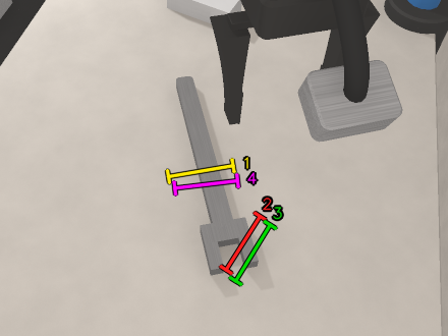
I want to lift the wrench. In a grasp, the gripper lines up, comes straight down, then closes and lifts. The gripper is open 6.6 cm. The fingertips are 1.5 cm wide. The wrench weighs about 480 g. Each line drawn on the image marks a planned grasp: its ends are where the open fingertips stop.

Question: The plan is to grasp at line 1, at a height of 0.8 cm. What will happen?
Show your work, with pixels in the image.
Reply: Open fingertips: [168, 176] and [233, 165]
Way in: clear.
The fingers overlap it by 0.4 cm from their tips.
Width at the pads: 1.9 cm
Once gripped, the pads press on it head-on.
Weight: about 480 g
Center of mass: [208, 171], 0.0 cm horizontally from the middle of where it's gripped
The pads can hold that.
Answer: It's held firmly, and lifts cleanly.
